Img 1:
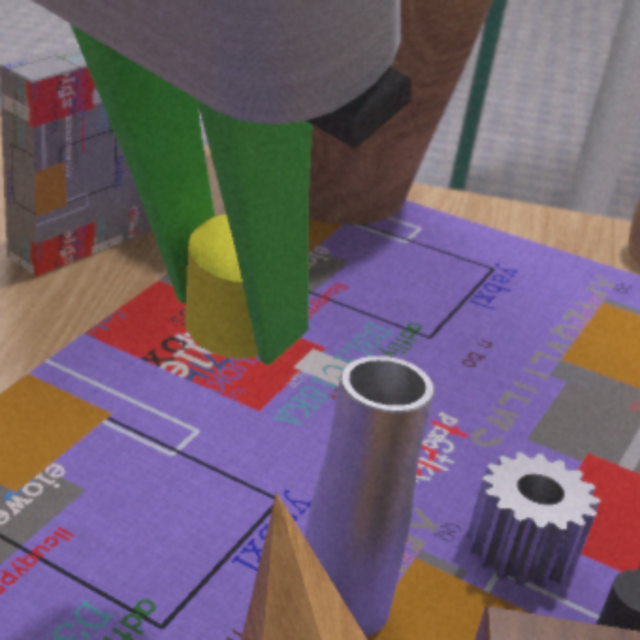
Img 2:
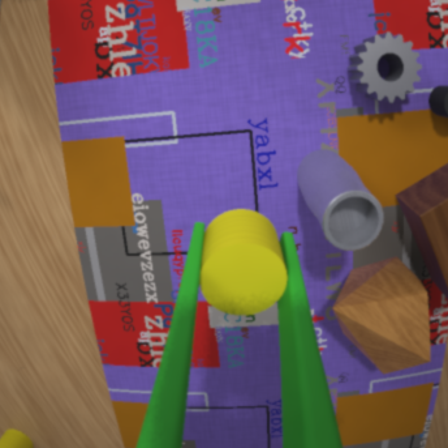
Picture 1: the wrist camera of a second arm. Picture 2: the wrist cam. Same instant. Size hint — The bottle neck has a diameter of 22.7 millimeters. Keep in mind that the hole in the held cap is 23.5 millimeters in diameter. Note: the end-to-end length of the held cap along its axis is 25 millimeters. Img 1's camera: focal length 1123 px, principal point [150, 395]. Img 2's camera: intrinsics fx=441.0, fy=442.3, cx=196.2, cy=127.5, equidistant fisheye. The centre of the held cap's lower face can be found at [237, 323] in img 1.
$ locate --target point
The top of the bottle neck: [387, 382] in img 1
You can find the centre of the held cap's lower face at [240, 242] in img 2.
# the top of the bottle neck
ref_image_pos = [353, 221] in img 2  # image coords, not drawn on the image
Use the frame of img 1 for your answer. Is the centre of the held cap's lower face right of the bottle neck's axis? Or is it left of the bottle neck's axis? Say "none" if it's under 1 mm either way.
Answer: Left
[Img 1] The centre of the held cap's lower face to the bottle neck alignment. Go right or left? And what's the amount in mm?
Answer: 38.6 mm right
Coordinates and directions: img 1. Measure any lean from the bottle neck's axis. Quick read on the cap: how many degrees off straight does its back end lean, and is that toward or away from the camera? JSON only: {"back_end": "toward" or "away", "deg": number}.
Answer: {"back_end": "toward", "deg": 8}
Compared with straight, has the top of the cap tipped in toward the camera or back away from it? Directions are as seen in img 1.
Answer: It has tipped 8 degrees in toward the camera.
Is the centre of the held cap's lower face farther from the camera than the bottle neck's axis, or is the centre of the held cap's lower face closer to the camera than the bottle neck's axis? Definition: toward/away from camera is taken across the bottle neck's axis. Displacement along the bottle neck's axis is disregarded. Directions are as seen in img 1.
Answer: Farther
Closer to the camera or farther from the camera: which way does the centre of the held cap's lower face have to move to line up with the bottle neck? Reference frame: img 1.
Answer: Closer
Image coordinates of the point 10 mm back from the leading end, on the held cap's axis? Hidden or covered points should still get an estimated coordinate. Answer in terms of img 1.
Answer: [239, 293]
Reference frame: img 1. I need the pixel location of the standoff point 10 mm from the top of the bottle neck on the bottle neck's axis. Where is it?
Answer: [394, 348]
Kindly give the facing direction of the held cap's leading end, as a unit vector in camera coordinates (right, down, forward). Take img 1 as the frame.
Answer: [-0.01, 0.70, 0.72]
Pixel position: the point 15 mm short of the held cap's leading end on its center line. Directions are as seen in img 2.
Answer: [242, 265]
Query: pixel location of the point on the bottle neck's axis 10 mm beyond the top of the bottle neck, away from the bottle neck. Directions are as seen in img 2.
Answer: [360, 231]
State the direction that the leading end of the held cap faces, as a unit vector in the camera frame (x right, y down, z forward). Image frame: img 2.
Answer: [0.05, -0.23, 0.97]
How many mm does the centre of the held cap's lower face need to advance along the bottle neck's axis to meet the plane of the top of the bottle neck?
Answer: 2.0 mm
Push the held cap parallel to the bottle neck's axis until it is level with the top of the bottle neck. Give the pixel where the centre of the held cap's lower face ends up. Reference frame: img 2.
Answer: [240, 240]
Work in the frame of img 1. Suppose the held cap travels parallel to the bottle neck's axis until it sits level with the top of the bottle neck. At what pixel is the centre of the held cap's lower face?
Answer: [236, 329]
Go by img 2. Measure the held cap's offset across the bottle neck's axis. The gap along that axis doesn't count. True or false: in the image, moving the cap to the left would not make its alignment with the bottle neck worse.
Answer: False
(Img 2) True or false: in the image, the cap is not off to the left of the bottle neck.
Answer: False
